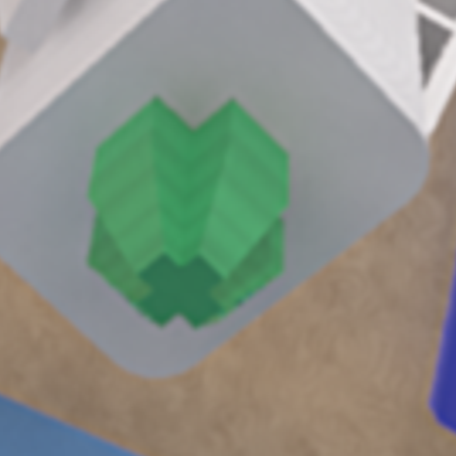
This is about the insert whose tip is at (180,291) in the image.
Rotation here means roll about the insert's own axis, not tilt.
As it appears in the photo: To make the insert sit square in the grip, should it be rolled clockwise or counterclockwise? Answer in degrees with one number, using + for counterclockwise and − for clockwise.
16.7

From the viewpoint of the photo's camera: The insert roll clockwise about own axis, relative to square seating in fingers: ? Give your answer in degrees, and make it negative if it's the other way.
16.7
